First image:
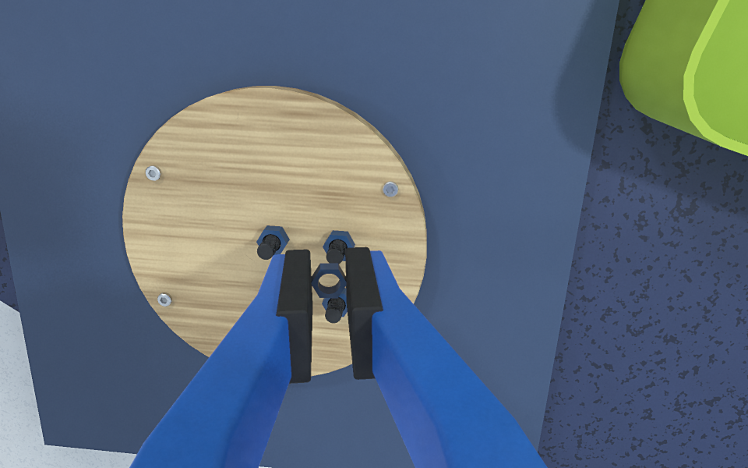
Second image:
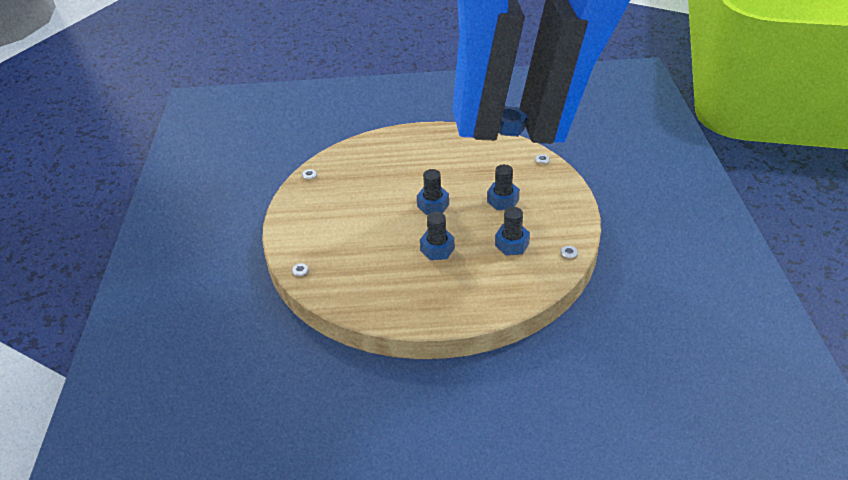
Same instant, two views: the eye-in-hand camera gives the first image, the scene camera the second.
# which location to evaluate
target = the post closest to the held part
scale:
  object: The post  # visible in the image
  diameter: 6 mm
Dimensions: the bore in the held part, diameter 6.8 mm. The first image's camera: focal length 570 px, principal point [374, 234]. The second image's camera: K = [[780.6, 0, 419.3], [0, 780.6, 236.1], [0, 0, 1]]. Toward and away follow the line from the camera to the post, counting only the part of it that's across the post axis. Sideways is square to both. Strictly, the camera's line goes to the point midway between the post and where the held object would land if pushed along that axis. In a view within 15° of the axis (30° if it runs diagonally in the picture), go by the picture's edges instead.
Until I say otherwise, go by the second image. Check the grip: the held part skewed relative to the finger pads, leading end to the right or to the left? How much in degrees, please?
0 deg
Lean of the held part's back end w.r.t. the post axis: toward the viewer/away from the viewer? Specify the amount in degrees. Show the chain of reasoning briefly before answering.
If it were straight, the held part would be seen about 56° from end-on
It's seen about 59° from end-on
Its back end leans 59 - 56 = 3° away from the viewer, so its leading end points toward the viewer
So: 3 deg away
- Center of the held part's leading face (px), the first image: [328, 277]
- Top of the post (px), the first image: [334, 257]
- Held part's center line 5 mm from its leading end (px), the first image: [329, 283]
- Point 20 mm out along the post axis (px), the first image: [324, 282]
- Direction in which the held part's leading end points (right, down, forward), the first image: [-0.09, -0.34, 0.94]
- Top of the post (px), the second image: [504, 169]
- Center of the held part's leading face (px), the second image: [507, 128]
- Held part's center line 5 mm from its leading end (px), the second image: [510, 114]
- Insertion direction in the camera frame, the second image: [0.04, 0.75, 0.66]
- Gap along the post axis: 15.9 mm
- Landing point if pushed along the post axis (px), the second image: [506, 168]
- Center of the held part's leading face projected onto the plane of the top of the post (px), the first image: [336, 257]
